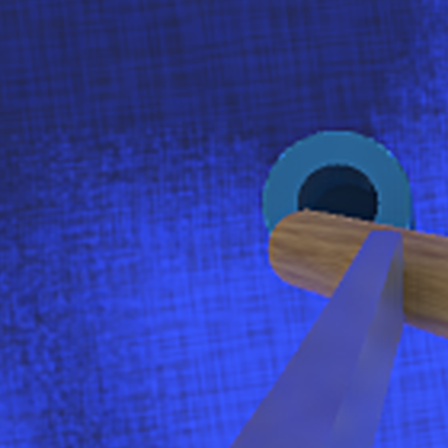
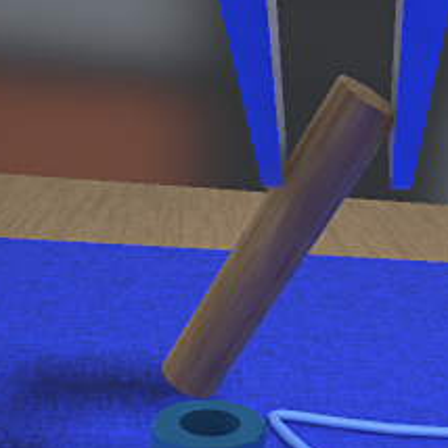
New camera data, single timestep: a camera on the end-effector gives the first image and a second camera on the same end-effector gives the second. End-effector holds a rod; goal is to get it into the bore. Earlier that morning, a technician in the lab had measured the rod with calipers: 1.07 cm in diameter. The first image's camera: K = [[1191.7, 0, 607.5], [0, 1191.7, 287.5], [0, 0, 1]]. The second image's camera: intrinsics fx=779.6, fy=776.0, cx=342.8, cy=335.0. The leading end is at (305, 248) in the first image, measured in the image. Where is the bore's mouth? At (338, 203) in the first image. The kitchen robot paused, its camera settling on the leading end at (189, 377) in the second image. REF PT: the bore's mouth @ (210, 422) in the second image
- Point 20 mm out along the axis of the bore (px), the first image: (326, 183)
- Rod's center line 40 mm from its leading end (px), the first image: (435, 283)
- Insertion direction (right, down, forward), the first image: [-0.15, 0.06, 0.99]
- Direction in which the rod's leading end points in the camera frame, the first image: [-0.57, -0.12, 0.82]
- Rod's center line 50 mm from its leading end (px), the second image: (336, 148)
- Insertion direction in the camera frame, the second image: [-0.10, 0.94, 0.33]
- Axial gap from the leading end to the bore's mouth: 12.9 mm
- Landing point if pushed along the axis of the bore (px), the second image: (187, 440)
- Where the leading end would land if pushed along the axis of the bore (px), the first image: (315, 256)
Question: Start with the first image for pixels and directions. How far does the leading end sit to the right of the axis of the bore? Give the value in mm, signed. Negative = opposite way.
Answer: -3.2
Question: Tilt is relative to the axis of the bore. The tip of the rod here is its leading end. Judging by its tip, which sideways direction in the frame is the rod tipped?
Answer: Left
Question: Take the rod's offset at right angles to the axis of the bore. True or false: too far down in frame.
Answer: True
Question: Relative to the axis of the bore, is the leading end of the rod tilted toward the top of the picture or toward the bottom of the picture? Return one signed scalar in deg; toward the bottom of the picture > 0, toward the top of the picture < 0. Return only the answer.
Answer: -10
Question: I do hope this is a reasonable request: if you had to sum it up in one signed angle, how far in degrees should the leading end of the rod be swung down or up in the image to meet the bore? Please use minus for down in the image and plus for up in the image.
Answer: -10°
